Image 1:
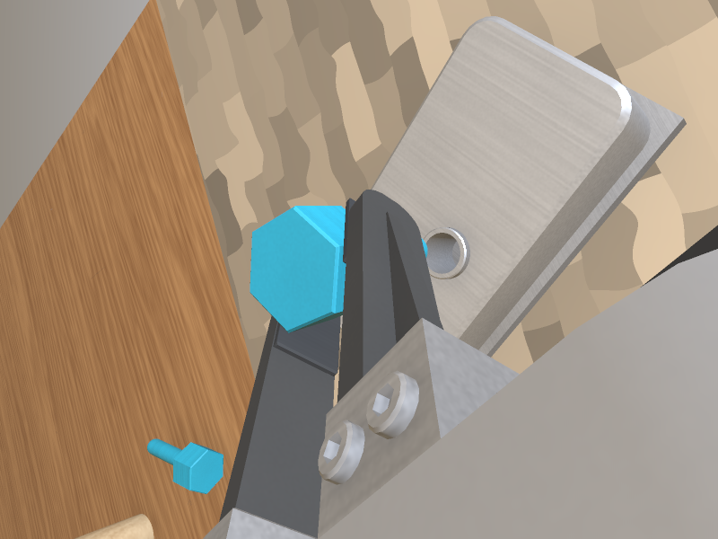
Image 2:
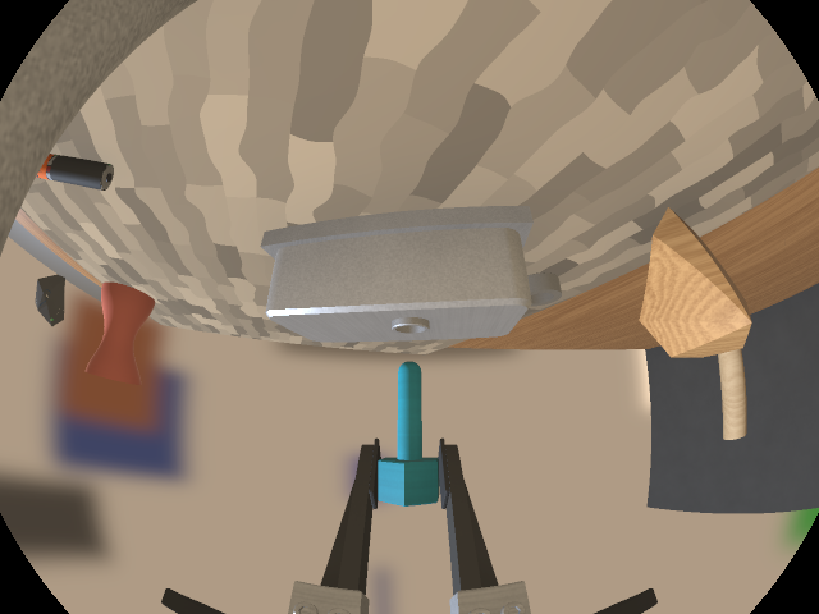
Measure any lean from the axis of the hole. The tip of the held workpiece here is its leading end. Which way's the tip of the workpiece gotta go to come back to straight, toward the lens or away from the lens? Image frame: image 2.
Toward
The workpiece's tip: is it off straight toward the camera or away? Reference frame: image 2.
Away, by 6.2°.
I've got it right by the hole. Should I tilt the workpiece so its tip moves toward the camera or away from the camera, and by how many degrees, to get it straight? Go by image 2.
Tip toward the camera, 6.2°
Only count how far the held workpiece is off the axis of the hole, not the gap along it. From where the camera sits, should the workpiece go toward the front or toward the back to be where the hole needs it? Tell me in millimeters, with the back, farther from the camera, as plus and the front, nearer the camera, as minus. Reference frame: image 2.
-1 mm
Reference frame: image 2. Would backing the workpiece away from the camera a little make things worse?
Yes
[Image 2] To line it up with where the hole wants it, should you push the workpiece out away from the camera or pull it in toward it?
Pull in
